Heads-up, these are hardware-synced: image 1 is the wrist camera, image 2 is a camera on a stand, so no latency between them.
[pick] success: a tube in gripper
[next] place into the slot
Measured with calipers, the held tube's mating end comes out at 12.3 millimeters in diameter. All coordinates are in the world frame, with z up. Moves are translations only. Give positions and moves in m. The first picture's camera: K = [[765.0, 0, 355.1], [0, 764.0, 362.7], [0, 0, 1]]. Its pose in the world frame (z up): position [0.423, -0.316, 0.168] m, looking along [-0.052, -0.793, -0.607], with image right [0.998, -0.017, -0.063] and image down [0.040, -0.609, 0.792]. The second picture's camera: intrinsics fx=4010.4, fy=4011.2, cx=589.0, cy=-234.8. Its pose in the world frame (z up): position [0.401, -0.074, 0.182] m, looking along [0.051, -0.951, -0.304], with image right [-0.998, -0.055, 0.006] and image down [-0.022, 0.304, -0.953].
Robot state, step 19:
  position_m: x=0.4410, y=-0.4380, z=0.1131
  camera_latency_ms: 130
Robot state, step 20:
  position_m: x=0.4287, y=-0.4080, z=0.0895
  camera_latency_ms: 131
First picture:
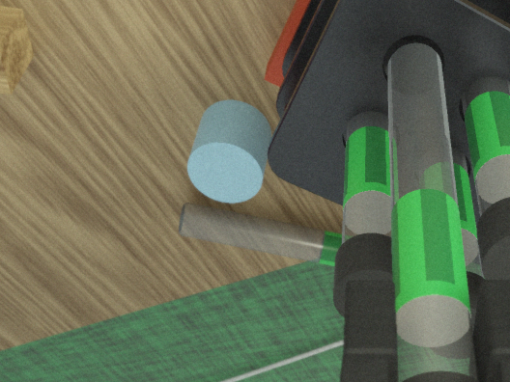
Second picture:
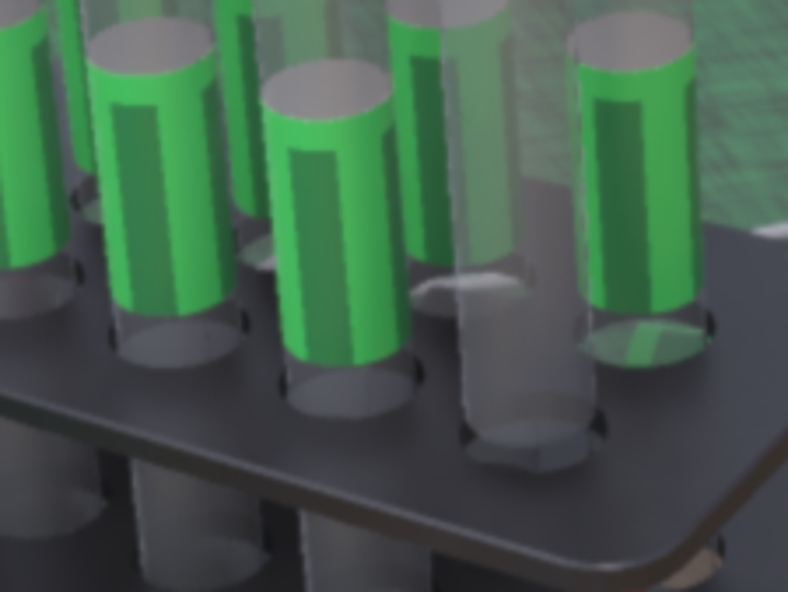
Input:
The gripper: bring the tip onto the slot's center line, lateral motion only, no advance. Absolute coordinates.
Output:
x=0.4286, y=-0.4086, z=0.0896
